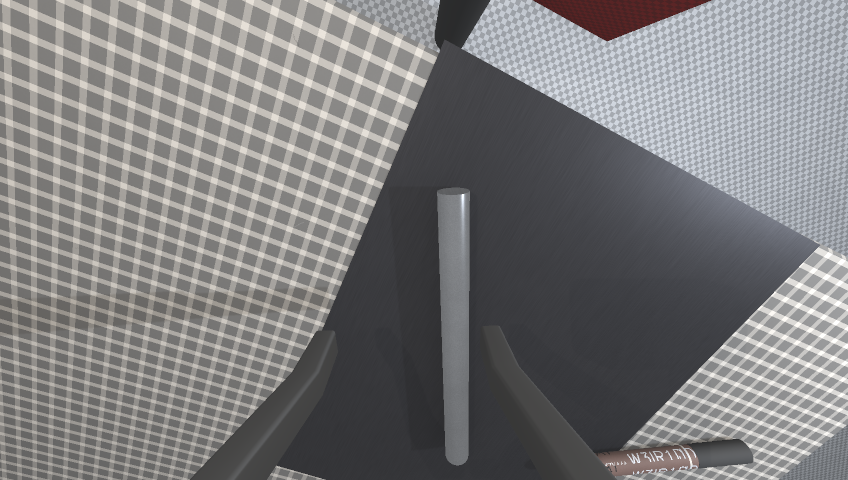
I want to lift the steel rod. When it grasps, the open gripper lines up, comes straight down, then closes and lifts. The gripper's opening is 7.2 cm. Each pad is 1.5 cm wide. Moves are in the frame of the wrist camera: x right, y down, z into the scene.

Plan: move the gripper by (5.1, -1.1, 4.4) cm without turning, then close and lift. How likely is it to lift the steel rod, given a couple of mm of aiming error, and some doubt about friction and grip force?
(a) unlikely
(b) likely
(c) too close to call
a

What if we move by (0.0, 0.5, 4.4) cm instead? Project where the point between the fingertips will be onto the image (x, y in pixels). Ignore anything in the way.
(411, 325)

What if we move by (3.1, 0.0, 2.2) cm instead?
(465, 328)

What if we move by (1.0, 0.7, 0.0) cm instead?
(427, 354)

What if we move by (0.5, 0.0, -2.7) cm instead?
(416, 360)

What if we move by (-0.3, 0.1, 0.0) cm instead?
(401, 342)

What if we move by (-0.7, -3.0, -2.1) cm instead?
(390, 286)
